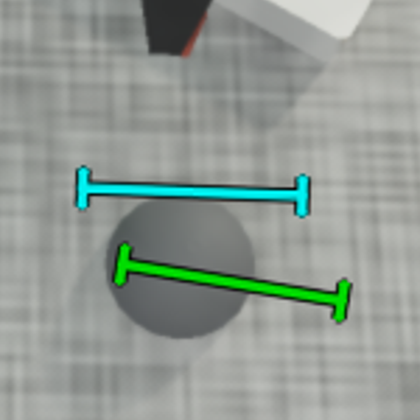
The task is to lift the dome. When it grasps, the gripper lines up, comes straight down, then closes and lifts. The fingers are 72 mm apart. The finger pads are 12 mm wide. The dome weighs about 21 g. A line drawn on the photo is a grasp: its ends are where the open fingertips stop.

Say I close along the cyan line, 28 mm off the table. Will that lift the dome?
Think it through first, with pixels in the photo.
Open fingertips: (82, 188) and (302, 195)
Way in: clear.
Between the pads: nothing. They close 5 mm short of it.
Answer: No
